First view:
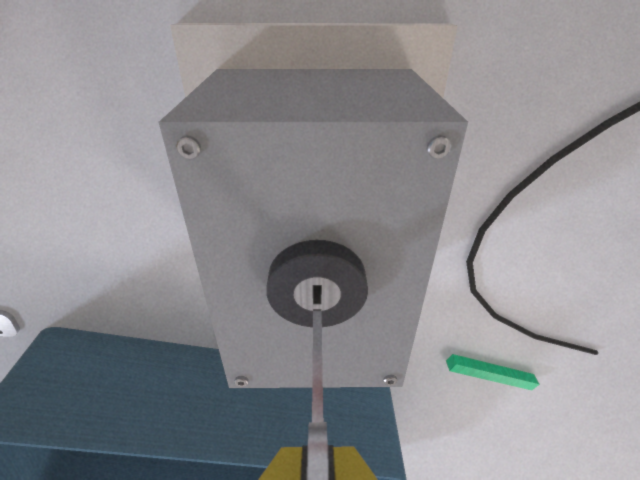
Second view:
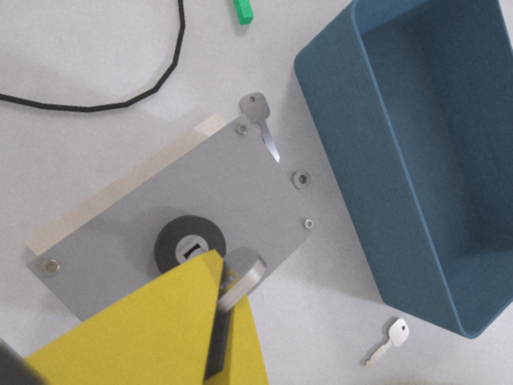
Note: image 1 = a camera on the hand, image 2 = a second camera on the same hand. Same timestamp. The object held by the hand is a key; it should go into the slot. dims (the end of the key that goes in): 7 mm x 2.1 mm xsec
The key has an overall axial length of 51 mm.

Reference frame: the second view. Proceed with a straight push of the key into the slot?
Yes. It's lined up and straight, so push it straight in.
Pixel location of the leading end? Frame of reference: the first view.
(317, 311)
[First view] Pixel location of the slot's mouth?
(317, 294)
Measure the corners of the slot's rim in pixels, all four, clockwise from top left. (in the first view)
(312, 285), (321, 285), (321, 304), (312, 304)
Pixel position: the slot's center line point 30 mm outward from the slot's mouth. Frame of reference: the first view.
(317, 397)
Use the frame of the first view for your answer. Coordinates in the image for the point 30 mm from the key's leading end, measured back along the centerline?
(317, 427)
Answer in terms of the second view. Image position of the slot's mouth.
(192, 251)
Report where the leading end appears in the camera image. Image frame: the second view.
(195, 253)
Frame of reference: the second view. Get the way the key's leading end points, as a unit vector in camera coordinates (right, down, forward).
[-0.38, 0.04, 0.93]
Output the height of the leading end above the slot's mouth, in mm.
6.2 mm
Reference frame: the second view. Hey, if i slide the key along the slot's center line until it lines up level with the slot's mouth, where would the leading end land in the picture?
(192, 251)
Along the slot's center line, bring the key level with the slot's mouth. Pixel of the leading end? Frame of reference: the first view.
(317, 294)
